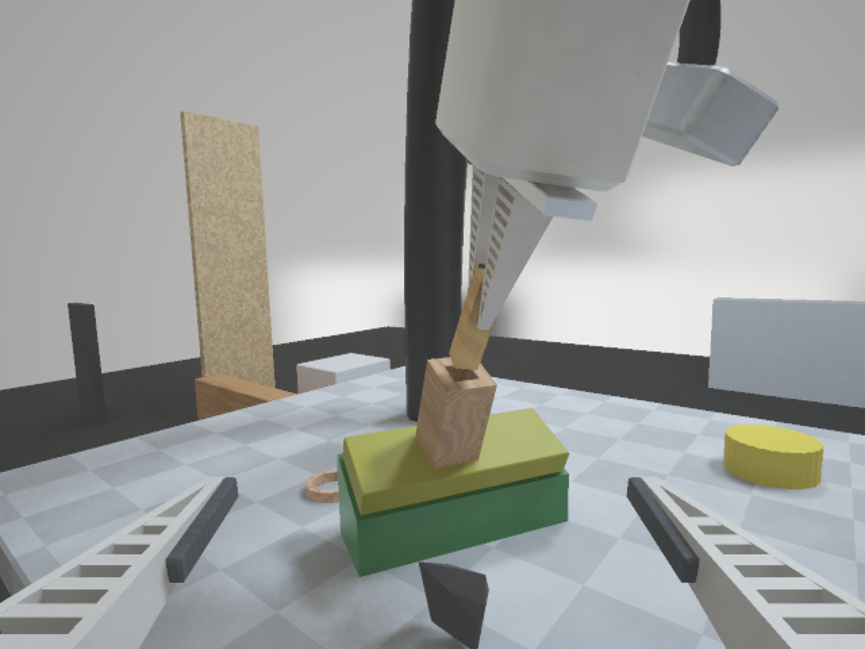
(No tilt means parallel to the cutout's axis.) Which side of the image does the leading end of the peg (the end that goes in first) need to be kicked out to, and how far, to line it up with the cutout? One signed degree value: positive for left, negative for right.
-6°
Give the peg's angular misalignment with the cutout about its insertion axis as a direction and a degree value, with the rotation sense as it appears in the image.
clockwise 12 deg
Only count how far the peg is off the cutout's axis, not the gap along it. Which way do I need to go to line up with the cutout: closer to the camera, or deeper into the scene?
Deeper into the scene.
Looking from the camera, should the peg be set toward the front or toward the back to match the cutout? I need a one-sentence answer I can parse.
It should be set toward the back.
